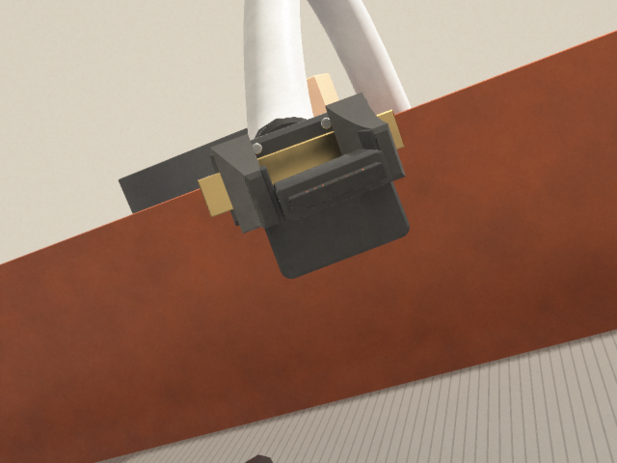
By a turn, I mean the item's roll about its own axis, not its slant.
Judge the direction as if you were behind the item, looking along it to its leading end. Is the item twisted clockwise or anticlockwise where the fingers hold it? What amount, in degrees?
2° clockwise
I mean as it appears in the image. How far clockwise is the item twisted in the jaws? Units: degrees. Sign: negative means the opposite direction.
-2
